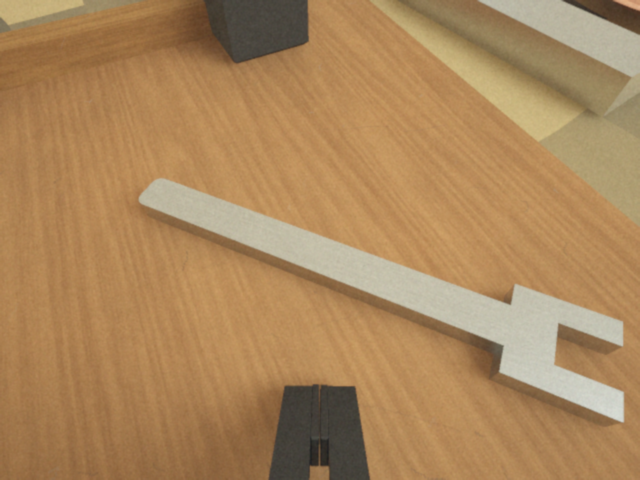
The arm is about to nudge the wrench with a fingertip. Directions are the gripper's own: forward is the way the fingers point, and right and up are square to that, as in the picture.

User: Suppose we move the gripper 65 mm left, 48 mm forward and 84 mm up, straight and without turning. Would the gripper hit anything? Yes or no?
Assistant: No

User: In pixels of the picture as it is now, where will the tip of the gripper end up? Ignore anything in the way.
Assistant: [169, 151]

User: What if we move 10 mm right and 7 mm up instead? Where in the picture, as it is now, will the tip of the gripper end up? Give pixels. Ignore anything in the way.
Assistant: [349, 378]
